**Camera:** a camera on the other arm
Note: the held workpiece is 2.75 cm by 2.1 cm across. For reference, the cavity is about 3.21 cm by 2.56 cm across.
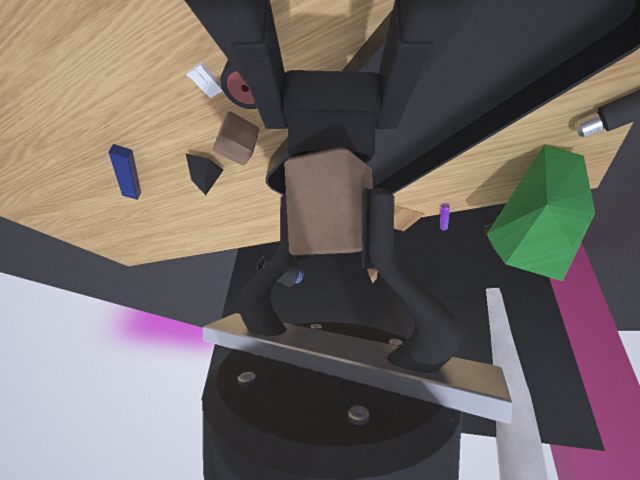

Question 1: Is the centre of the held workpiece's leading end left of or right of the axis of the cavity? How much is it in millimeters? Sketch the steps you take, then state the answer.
Leading end at (330, 163), cavity at (329, 163)
Gap along the axis ≈ 3.1 mm
Pushed straight in, it lands at (331, 154)
Its miss has a component of 1.3 px right
Scale that way ≈ 2.84 px/mm
Offset = 1.3 / 2.84 = 0.5 mm
Answer: 0.5 mm right
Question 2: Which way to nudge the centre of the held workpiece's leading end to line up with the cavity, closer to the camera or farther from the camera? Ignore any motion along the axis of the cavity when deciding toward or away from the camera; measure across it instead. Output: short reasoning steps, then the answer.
Leading end at (330, 163), cavity at (329, 163)
Gap along the axis ≈ 3.1 mm
Pushed straight in, it lands at (331, 154)
Its miss has a component of 9.2 px closer to the camera
Scale that way ≈ 0.66 px/mm
Offset = 9.2 / 0.66 = 13.9 mm
Answer: farther
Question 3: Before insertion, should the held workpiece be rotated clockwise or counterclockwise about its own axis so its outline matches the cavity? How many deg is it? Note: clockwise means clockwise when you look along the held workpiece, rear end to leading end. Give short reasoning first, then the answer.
Across its leading end, its midline runs from (305, 168) to (358, 158)
Matched to the cavity, that would run from (301, 165) to (359, 162)
So it's rolled about 26° counterclockwise
Answer: 26° clockwise
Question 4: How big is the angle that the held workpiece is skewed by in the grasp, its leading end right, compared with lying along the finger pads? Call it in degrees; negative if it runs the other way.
-6
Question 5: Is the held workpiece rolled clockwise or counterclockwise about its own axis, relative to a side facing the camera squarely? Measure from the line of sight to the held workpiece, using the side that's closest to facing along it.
counterclockwise
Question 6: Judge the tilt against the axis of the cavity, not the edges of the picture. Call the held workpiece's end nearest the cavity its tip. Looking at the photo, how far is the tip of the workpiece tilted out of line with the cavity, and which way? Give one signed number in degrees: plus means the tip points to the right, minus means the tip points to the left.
-4°
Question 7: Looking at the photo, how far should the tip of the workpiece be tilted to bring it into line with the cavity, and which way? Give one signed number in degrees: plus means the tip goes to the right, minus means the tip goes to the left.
4°
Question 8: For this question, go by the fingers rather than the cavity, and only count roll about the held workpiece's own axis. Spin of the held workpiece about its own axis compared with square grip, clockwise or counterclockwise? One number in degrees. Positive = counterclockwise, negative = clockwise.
0
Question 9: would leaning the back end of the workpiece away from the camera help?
yes
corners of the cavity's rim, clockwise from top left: (291, 151), (371, 153), (357, 171), (298, 170)
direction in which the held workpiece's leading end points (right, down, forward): [-0.06, -1.00, 0.03]
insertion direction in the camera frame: [0.02, -1.00, -0.05]
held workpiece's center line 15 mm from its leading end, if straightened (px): (330, 209)
